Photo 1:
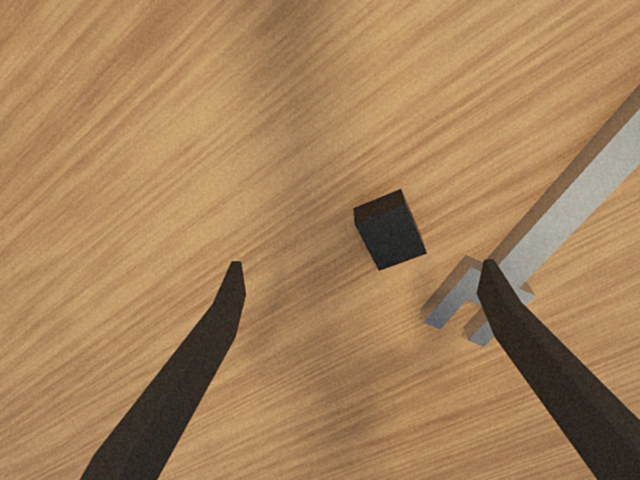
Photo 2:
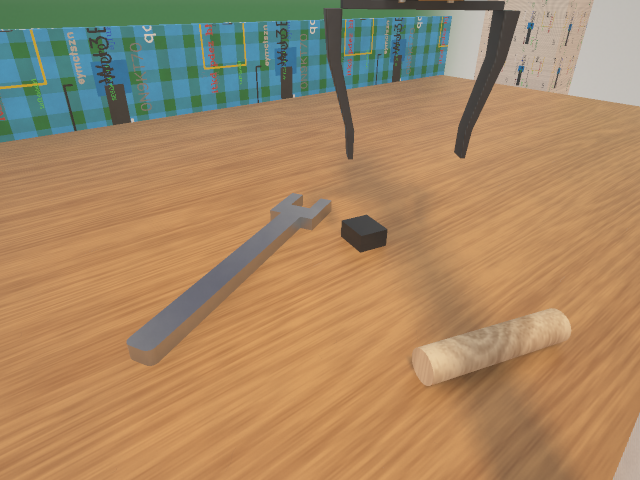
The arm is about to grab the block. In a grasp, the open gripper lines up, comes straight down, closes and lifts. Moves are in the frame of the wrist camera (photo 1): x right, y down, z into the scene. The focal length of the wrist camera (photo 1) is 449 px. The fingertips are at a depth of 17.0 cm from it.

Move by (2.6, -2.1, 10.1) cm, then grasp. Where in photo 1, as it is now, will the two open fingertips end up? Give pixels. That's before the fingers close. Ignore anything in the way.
(314, 229) and (463, 228)

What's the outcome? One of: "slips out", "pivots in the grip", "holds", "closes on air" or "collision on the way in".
holds
